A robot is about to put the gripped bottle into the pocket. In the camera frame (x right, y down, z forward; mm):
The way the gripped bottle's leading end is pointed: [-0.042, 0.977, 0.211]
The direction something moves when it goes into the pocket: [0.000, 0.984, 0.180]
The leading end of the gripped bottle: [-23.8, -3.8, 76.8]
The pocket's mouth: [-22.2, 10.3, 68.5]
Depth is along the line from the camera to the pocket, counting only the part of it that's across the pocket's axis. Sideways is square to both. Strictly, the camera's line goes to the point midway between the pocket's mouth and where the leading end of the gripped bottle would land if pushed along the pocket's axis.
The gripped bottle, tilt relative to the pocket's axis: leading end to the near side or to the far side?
Far side
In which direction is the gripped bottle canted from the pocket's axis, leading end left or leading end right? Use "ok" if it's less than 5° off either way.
ok
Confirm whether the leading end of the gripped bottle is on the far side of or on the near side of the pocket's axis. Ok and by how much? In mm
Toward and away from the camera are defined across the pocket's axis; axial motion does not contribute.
10.7 mm to the far side
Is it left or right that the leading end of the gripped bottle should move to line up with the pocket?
Left
